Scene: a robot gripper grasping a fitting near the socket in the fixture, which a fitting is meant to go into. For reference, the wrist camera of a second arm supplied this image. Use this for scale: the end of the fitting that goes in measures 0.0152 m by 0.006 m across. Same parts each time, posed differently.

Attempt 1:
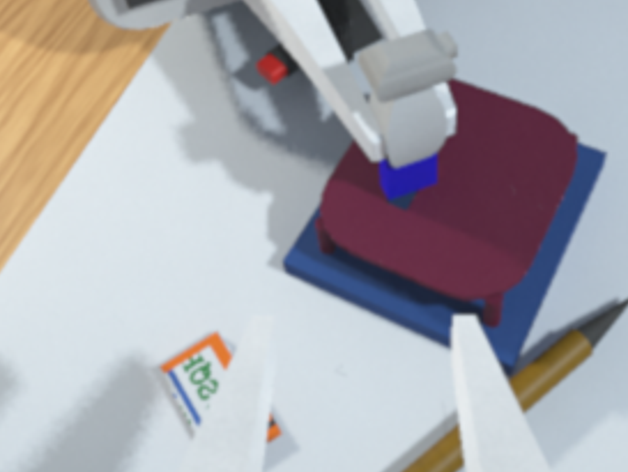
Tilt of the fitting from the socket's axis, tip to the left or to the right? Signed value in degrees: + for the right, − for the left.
-1
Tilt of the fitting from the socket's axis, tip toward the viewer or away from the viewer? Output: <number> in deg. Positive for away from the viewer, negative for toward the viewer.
-2
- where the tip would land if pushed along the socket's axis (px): x=408, y=185
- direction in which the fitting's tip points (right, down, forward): [0.05, 0.65, 0.76]
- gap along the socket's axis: 0.4 mm

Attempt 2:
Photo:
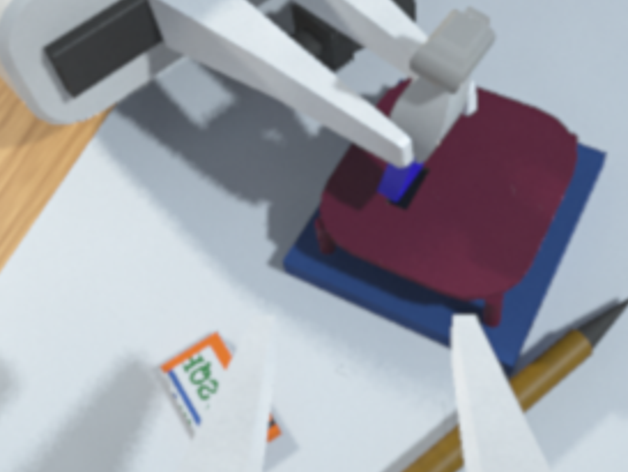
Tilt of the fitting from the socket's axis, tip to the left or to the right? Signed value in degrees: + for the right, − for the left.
-17
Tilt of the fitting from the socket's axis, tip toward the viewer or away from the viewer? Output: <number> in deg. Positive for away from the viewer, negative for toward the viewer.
-4
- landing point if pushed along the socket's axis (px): x=400, y=204
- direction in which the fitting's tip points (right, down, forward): [-0.23, 0.67, 0.71]
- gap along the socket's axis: 11.9 mm

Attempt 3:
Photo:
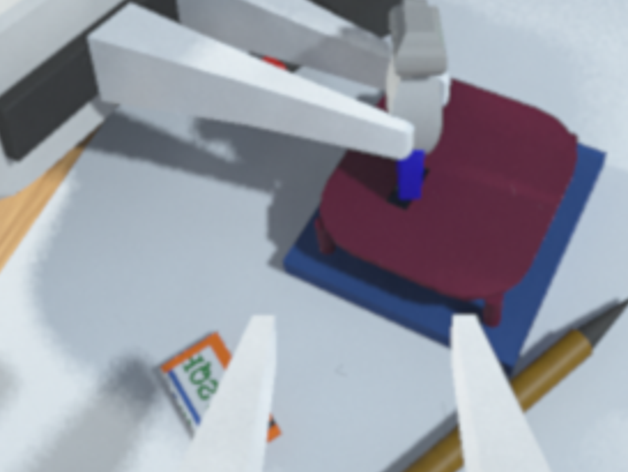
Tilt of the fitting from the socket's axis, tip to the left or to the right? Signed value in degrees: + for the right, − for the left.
-5
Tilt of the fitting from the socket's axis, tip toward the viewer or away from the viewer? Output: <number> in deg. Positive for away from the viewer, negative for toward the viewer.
-10
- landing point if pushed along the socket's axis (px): x=408, y=185
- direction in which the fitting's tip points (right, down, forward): [-0.02, 0.75, 0.66]
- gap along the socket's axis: 2.5 mm

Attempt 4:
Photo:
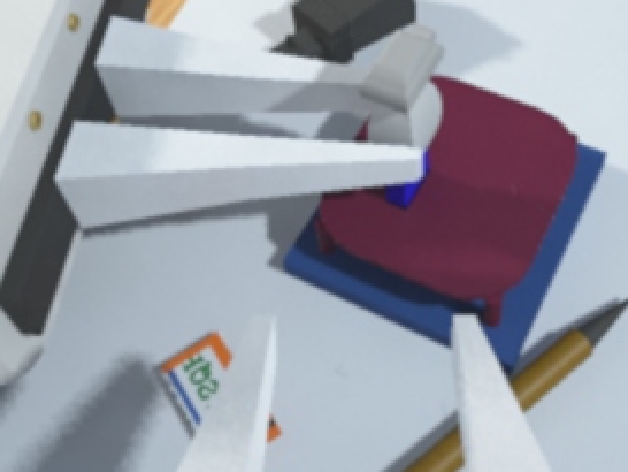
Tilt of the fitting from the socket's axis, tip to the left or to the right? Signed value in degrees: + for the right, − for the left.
0
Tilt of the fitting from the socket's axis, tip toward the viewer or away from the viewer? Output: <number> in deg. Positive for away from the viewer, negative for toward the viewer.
0
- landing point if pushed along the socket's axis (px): x=408, y=185
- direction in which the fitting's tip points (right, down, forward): [0.06, 0.63, 0.78]
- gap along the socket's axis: 0.1 mm

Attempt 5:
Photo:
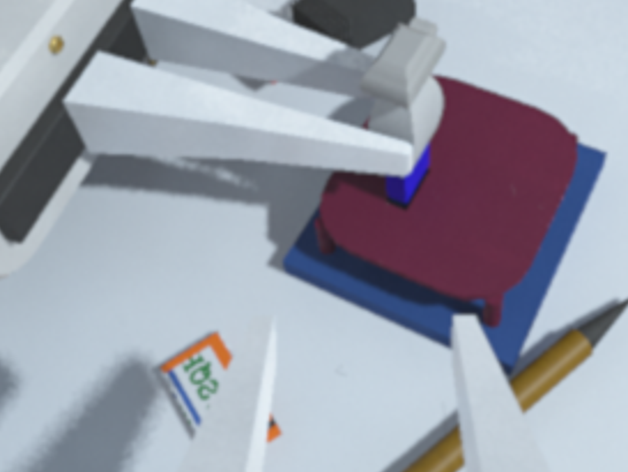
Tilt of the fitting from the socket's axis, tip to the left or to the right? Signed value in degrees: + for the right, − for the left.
0
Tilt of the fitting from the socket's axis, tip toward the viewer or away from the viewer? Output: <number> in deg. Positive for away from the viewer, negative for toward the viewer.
0
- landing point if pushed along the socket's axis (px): x=408, y=185
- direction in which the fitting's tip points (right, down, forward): [0.06, 0.62, 0.78]
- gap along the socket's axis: 2.5 mm
